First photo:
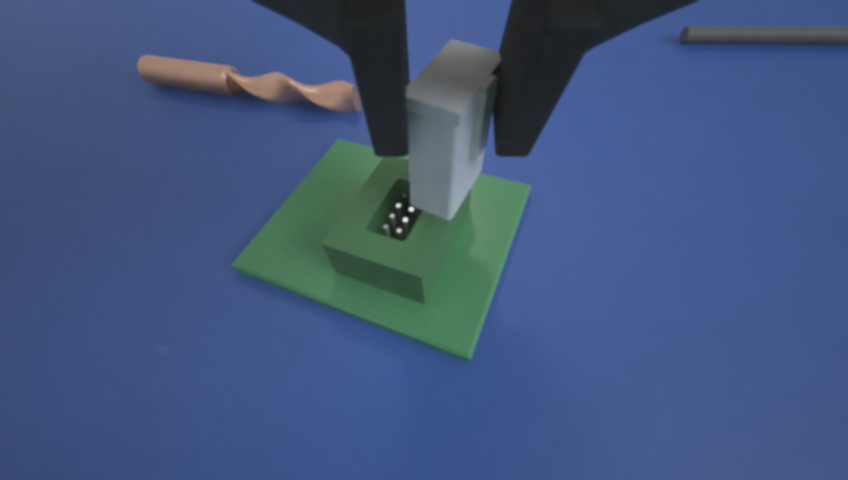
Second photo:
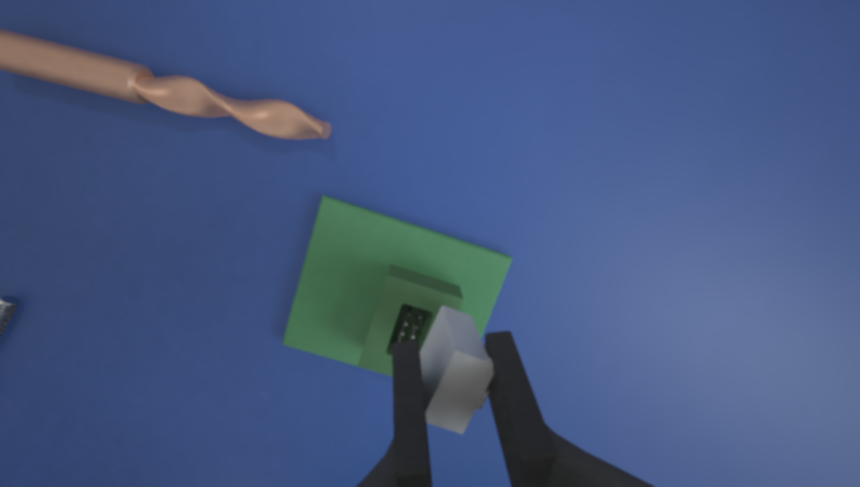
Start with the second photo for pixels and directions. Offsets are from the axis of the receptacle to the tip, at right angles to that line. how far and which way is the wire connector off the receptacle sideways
9 mm right
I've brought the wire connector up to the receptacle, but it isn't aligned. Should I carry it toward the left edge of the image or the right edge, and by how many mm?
The left edge, 9 mm
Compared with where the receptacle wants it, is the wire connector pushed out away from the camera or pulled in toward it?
Pulled in
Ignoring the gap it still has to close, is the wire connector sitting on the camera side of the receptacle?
Yes
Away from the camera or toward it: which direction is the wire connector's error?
Toward the camera.
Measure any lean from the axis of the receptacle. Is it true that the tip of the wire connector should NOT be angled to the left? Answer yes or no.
yes
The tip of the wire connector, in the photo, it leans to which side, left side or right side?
left
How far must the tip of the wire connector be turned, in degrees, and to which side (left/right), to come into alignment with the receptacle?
3 degrees, right
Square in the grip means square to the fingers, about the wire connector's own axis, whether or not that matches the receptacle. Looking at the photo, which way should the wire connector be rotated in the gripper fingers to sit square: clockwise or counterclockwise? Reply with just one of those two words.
counterclockwise
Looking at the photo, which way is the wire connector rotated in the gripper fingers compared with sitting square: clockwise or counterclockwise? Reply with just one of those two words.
clockwise
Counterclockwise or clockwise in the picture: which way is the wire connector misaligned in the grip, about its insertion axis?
clockwise
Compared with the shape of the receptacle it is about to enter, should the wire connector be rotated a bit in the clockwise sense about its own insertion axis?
No
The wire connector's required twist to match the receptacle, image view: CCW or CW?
CCW
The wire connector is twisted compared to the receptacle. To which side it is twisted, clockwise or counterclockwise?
Clockwise
